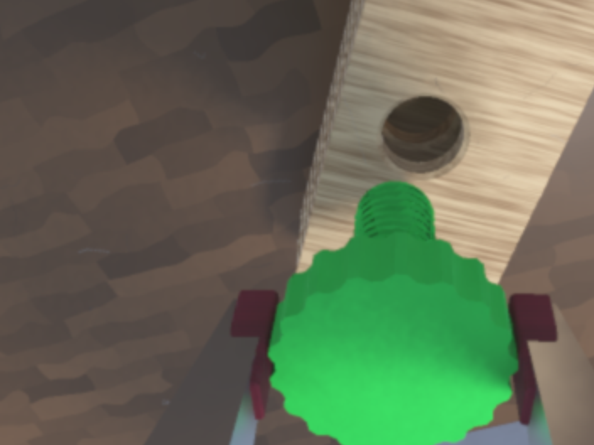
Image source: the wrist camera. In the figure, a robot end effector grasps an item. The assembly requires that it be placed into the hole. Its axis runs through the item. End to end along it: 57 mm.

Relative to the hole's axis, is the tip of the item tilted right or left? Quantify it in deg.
right, 3°
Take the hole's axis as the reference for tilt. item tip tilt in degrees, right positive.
3
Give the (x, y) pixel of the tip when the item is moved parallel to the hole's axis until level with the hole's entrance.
[392, 183]
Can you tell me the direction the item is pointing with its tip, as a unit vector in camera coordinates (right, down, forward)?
[0.04, -0.68, 0.73]
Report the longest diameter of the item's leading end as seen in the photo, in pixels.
72 px
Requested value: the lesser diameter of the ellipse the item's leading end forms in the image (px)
62 px
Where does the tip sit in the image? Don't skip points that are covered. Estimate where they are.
[394, 214]
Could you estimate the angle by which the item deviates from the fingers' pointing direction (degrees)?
0°
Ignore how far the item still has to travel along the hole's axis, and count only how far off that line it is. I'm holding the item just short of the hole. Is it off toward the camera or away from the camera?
It's off away from the camera.
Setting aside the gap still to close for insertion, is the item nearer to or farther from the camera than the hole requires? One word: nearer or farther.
farther
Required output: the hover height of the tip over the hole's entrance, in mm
15.3 mm
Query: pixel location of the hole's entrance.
[423, 138]
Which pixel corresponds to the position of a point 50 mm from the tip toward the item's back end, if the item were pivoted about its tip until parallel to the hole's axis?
[404, 349]
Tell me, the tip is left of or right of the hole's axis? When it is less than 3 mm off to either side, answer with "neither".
left
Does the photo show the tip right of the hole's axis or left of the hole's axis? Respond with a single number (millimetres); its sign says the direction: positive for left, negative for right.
9.1
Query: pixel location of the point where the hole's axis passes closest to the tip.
[427, 168]
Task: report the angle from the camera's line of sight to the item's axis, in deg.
32°
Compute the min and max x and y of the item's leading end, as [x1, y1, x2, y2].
[358, 182, 430, 244]
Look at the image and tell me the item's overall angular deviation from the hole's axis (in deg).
3°
